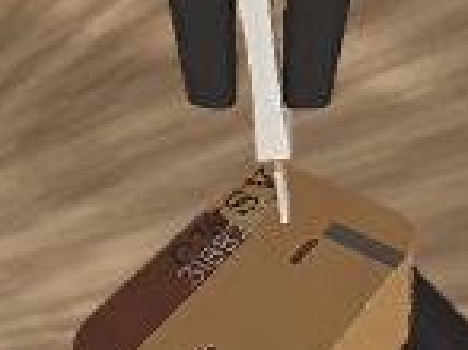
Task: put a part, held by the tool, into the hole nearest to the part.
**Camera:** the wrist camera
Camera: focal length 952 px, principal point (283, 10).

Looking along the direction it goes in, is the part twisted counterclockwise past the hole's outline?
Yes.

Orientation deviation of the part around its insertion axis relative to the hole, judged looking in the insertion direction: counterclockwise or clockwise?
counterclockwise

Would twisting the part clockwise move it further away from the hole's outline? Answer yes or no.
No

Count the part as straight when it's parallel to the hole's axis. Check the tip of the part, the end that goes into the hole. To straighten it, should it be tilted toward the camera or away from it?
Toward the camera

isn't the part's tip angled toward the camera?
no

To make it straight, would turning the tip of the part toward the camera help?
Yes

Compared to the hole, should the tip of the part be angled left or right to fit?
Left.

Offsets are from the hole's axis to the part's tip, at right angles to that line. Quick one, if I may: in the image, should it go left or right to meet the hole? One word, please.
right

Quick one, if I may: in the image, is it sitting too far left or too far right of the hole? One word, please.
left

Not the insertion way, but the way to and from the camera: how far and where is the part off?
2.9 mm too far from the camera

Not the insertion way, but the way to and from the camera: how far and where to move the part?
2.9 mm closer to the camera
